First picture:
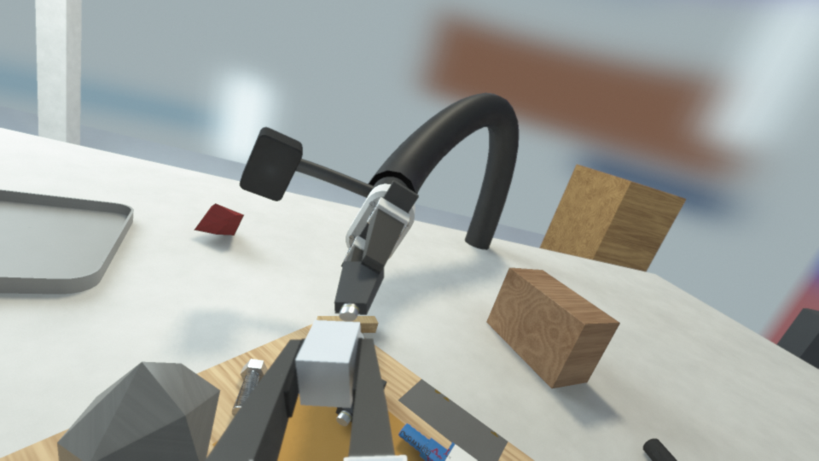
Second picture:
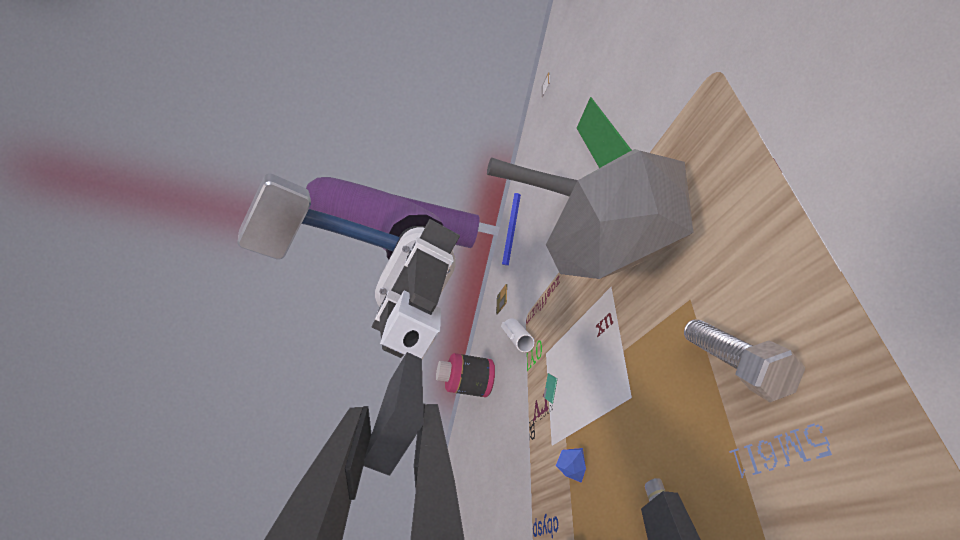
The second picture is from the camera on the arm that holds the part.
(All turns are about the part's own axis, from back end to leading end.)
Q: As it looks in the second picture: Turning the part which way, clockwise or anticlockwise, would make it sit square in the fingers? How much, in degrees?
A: Anticlockwise, 30.5 degrees

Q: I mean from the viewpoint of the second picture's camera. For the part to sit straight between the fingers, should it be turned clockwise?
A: No

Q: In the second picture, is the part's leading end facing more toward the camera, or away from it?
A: Away
